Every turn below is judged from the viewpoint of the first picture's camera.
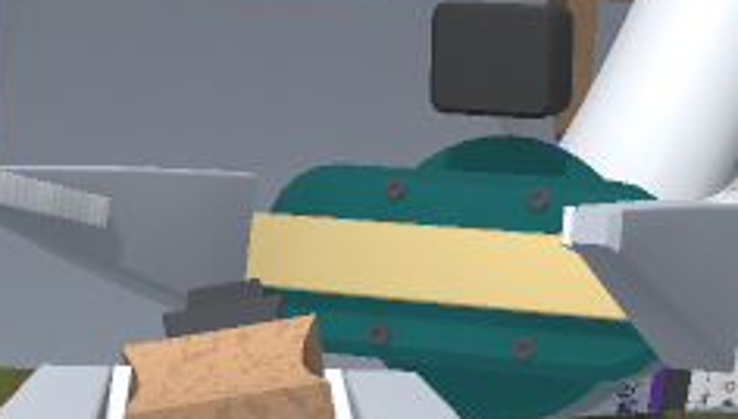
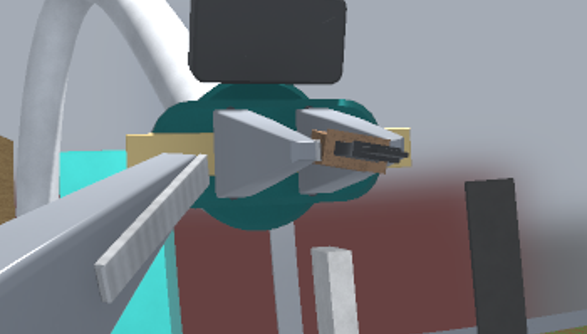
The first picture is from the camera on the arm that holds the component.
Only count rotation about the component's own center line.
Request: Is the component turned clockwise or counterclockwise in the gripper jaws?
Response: counterclockwise
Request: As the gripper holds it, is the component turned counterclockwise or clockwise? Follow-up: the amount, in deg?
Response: 11° counterclockwise
